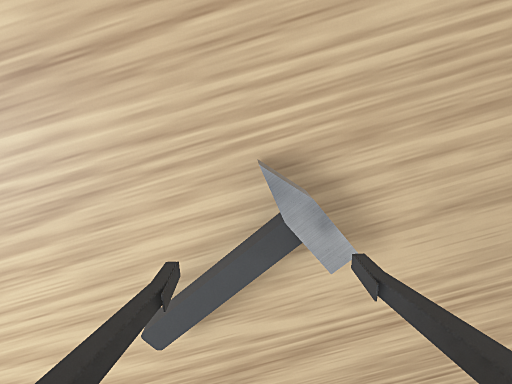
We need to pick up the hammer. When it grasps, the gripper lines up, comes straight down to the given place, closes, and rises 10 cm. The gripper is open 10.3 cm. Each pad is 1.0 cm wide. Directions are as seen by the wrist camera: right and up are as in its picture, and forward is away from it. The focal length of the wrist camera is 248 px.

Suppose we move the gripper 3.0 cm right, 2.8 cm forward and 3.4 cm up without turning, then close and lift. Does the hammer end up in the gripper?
Yes.
